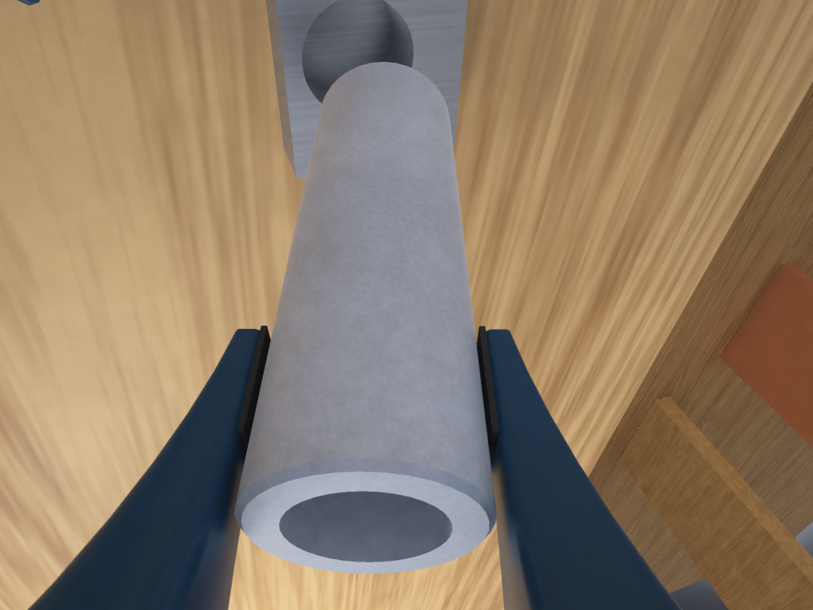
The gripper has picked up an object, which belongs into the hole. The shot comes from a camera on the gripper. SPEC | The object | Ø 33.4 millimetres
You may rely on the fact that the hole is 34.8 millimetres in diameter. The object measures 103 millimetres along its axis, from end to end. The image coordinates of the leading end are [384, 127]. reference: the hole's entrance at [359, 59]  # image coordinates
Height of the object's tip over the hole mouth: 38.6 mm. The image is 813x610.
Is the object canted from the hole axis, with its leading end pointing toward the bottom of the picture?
No
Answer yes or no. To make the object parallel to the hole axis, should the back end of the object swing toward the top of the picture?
Yes
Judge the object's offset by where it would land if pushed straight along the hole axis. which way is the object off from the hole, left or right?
left
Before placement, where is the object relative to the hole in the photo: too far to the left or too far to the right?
It's too far to the left.
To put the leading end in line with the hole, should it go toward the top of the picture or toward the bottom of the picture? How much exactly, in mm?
Up, 3.8 mm
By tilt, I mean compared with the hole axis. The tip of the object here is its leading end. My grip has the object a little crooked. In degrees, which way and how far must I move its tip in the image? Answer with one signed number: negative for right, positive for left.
20°
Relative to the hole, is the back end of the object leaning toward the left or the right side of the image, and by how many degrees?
Toward the left side, 20 degrees
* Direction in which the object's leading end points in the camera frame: [0.00, -0.72, 0.70]
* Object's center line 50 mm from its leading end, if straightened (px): [465, 235]
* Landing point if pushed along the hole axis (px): [344, 74]
